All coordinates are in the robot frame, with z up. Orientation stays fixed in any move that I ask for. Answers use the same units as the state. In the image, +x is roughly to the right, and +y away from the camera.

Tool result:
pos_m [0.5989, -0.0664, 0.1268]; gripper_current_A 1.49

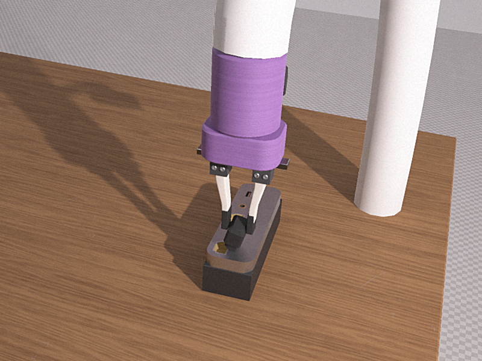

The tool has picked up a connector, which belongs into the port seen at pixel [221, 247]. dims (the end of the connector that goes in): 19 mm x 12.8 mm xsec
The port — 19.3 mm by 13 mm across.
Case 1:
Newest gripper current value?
1.49 A
